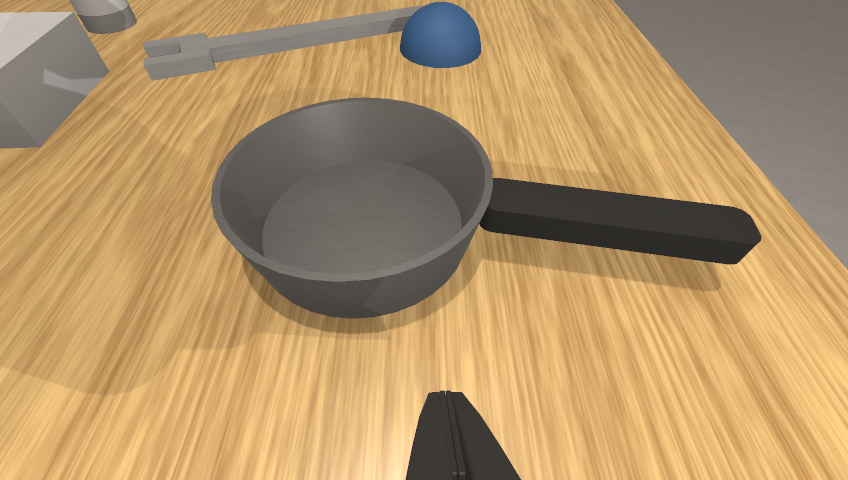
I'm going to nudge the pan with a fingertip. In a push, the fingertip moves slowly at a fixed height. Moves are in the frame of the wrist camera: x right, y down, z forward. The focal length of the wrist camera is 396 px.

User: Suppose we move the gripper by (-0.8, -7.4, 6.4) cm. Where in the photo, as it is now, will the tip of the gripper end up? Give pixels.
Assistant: (420, 193)

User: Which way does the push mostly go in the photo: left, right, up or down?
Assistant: up

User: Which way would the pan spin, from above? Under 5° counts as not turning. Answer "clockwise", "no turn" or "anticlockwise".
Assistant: anticlockwise

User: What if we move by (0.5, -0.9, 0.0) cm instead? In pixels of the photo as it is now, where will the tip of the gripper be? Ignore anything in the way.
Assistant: (460, 371)

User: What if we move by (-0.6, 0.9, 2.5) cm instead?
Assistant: (424, 396)

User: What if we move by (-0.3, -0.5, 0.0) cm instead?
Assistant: (434, 384)

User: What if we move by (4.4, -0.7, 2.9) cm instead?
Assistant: (552, 351)

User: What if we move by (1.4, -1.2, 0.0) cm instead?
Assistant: (488, 361)

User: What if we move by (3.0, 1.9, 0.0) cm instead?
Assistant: (537, 458)
